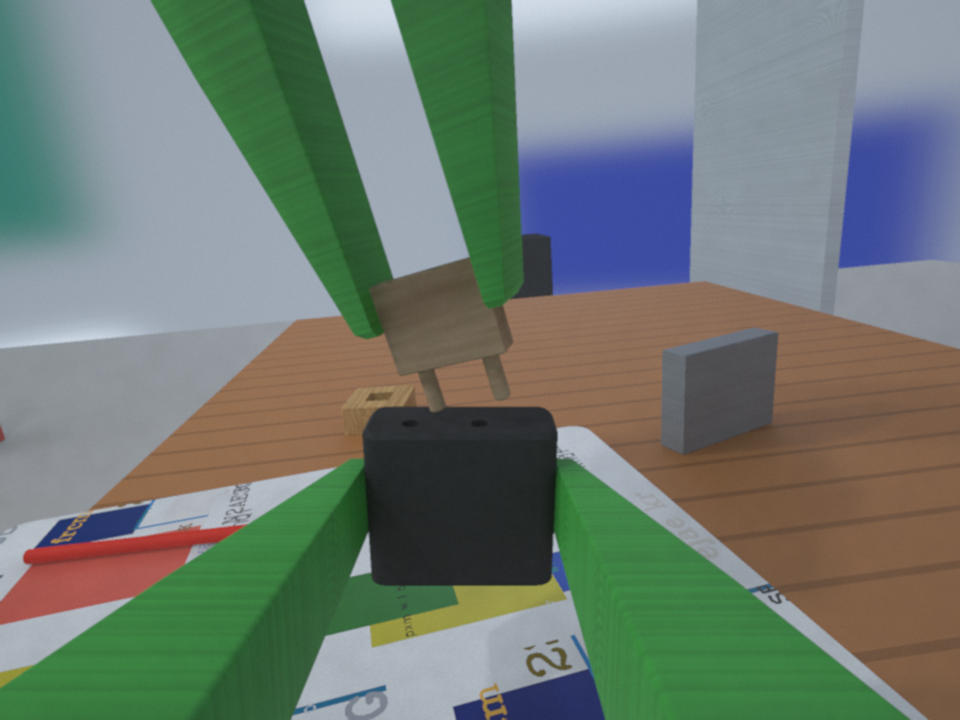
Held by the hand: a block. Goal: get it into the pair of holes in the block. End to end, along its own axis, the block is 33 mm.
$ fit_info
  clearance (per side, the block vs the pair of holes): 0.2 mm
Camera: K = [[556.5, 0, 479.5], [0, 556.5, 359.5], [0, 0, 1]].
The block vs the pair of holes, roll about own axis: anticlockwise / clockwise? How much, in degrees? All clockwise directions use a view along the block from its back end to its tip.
17 degrees clockwise
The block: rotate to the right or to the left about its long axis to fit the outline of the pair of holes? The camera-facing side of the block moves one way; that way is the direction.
right
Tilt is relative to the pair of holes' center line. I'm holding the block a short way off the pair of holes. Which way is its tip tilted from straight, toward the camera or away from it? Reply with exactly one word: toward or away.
toward
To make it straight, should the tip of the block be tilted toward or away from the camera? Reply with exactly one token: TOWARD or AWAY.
AWAY
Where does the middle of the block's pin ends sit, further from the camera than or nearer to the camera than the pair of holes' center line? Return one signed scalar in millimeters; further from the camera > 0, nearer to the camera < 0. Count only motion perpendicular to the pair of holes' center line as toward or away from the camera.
-1.8
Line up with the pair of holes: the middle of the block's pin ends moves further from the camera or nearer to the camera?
further
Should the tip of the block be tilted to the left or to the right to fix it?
The tip should be tilted to the left.
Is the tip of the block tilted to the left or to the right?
The tip is tilted to the right.
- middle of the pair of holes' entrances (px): (444, 423)
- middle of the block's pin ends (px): (470, 404)
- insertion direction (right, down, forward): [0.00, 0.96, 0.28]
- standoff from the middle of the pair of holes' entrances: 5.5 mm
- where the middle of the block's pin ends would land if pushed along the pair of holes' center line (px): (470, 425)
